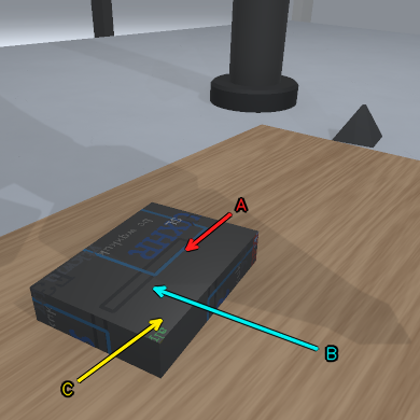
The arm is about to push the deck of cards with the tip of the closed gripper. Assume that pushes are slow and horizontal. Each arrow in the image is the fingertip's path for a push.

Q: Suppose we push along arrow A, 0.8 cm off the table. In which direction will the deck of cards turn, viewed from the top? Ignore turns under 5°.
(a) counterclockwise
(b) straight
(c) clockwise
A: b
